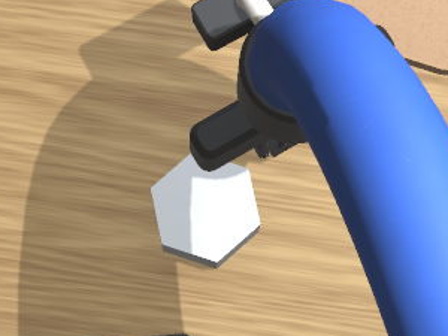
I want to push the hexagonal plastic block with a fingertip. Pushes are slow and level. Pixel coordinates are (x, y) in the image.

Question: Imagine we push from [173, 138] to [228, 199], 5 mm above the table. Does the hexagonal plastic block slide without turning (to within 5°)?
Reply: No
